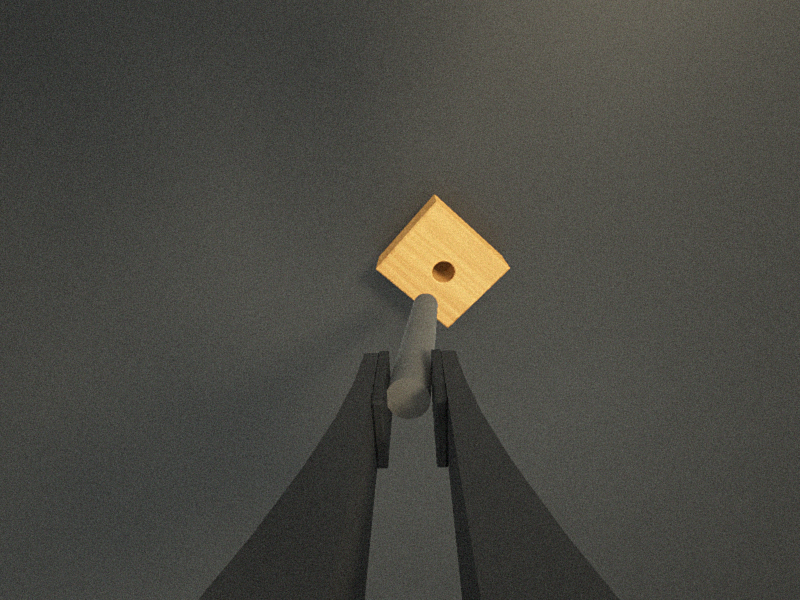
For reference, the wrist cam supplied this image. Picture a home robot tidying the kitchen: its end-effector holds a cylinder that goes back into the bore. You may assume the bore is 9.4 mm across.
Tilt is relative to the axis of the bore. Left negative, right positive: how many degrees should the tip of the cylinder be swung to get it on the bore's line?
-3°
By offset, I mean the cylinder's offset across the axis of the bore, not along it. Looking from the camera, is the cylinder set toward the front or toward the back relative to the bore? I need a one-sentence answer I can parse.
It is set toward the back.
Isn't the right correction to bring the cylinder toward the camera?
Yes
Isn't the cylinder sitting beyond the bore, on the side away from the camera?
Yes
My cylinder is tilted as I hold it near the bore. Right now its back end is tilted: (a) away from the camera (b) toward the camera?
b
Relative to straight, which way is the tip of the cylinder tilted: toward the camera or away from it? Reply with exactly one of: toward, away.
away
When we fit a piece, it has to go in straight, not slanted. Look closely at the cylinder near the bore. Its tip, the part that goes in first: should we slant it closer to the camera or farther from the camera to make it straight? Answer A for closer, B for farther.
A
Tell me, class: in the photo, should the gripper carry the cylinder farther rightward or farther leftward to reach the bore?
It should carry it farther rightward.
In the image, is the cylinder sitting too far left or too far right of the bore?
Left
